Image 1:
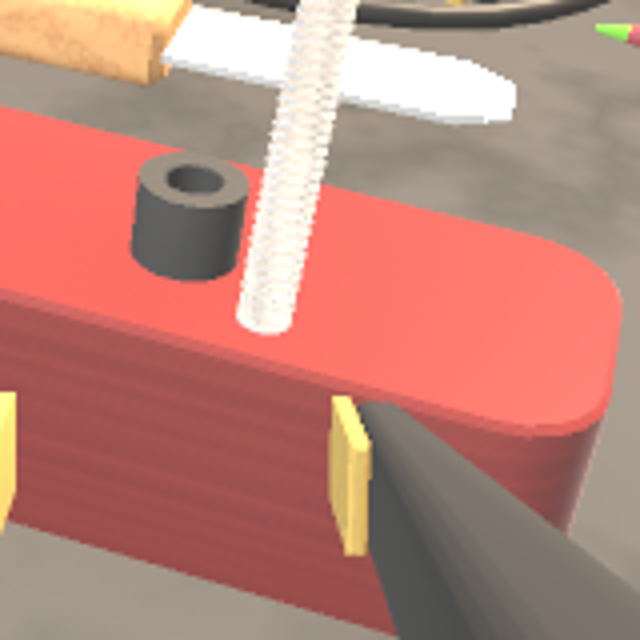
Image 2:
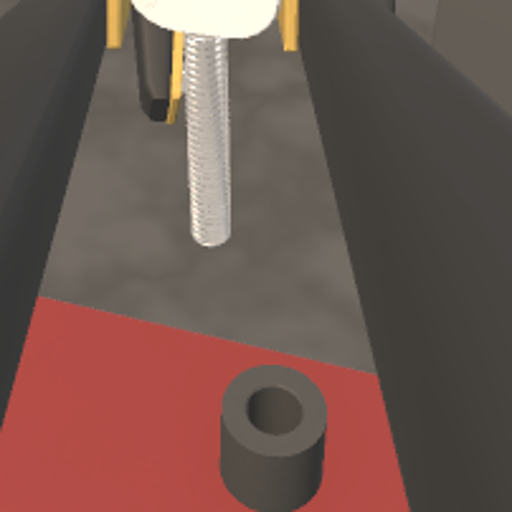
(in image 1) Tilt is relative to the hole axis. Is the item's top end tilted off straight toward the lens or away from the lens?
Away from the lens, 5 degrees.
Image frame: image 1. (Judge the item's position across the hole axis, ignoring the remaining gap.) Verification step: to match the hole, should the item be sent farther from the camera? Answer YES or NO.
YES
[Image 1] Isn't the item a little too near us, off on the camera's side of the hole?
Yes
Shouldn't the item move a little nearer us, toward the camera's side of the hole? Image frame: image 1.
No
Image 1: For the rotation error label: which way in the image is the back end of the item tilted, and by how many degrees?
Right, 2°
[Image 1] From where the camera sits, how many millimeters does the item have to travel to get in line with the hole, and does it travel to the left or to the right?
8.3 mm, to the left
